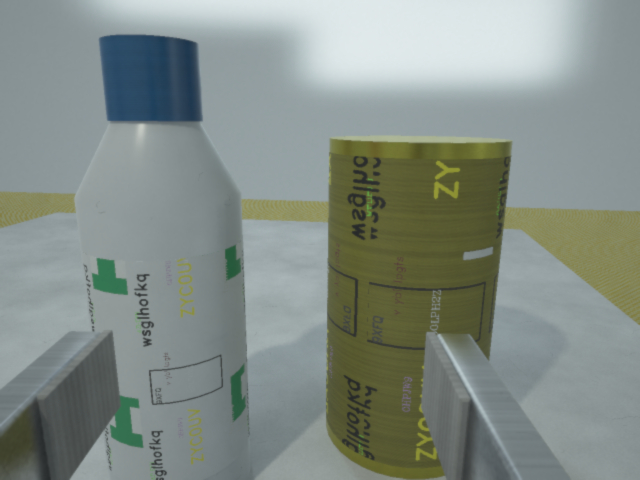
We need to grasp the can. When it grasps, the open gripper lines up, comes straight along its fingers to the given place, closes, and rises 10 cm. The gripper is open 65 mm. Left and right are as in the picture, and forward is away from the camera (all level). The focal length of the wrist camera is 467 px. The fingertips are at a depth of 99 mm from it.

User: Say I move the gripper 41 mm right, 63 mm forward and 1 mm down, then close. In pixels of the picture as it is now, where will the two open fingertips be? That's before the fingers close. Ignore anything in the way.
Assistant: (314, 277) and (503, 278)

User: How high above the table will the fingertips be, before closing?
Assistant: 76 mm

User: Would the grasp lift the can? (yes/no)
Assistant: no

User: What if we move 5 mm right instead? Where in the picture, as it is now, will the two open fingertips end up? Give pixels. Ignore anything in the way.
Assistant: (142, 368) and (447, 370)

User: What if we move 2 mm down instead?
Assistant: (118, 374) and (422, 376)

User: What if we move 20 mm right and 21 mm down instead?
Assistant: (216, 452) and (507, 454)
